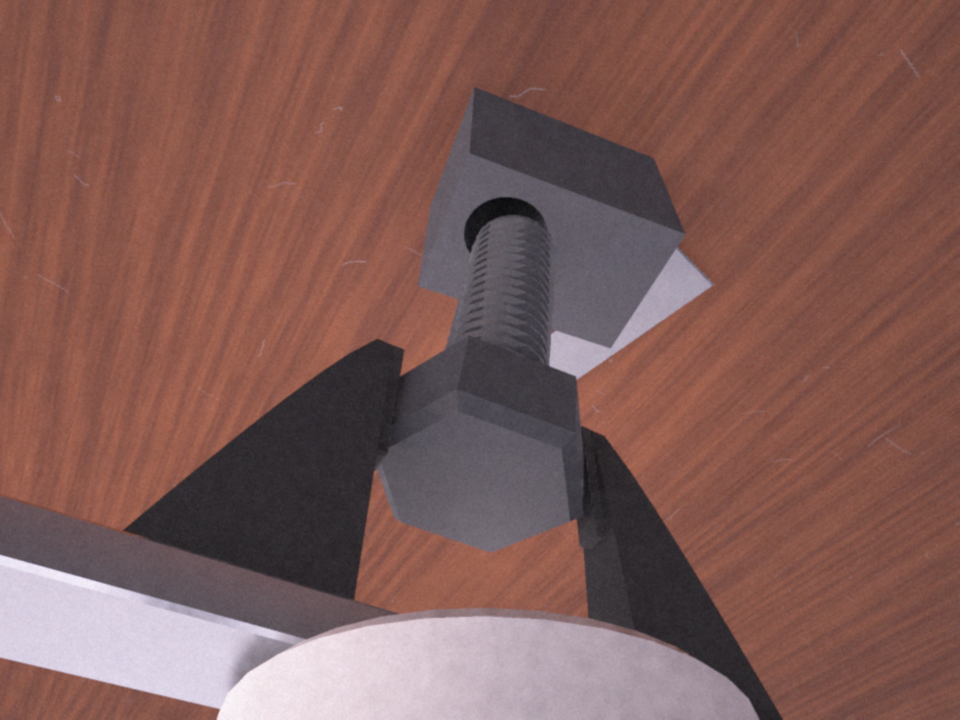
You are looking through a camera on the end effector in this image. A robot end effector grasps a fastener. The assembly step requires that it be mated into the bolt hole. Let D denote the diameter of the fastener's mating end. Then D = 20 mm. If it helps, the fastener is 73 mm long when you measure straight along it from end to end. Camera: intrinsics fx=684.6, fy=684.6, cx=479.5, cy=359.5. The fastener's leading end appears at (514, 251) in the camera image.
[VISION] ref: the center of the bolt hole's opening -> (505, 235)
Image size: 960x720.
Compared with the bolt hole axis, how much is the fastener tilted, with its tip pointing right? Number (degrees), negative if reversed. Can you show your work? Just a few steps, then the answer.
Tip at (514, 251)
50 mm back along its center line: (492, 388)
If it were straight, that would be at (519, 397)
The difference has a component of 27.5 px left
At about 5.6 px/mm, that's 27.5 / 5.6 = 4.9 mm
Its tail end leans asin(4.9 / 50) = 6° that way, so its tip points right
Answer: +6
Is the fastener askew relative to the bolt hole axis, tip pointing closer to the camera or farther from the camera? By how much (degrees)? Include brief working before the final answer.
Tip at (514, 251)
50 mm back along its center line: (492, 388)
If it were straight, that would be at (519, 397)
The difference has a component of 8.0 px closer to the camera
At about 4.12 px/mm, that's 8.0 / 4.12 = 1.9 mm
Its tail end leans asin(1.9 / 50) = 2° that way, so its tip points farther from the camera
Answer: farther, 2 deg
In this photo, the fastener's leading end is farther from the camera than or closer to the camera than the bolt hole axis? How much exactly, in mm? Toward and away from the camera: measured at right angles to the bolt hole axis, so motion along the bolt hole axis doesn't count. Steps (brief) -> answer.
Tip at (514, 251), bolt hole at (505, 235)
Gap along the axis ≈ 8.9 mm
Pushed straight in, it lands at (514, 232)
Its miss has a component of 2.4 px closer to the camera
Scale that way ≈ 3.6 px/mm
Offset = 2.4 / 3.6 = 0.7 mm
Answer: closer, 0.7 mm
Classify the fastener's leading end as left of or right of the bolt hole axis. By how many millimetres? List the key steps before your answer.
Tip at (514, 251), bolt hole at (505, 235)
Gap along the axis ≈ 8.9 mm
Pushed straight in, it lands at (514, 232)
Its miss has a component of 8.6 px right
Scale that way ≈ 4.08 px/mm
Offset = 8.6 / 4.08 = 2.1 mm
Answer: right, 2.1 mm
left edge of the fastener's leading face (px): (476, 250)
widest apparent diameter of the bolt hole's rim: 84 px
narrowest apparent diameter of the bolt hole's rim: 73 px
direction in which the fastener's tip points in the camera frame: [0.12, -0.61, 0.78]
